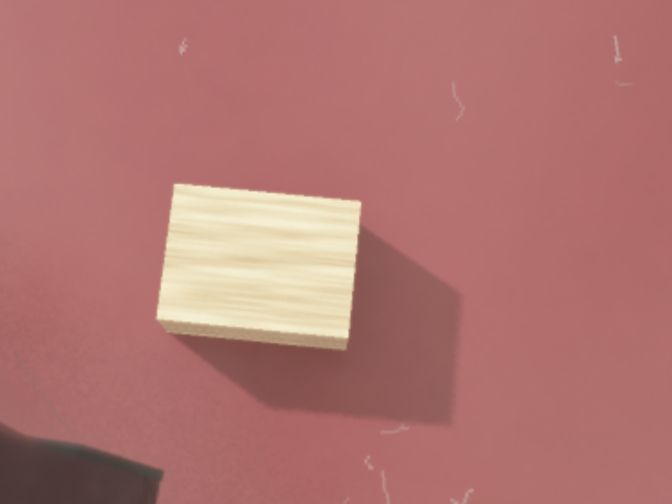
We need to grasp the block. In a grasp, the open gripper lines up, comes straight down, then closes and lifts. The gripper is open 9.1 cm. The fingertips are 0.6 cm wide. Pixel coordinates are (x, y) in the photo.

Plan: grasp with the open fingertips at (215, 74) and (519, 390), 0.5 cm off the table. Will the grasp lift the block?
No.
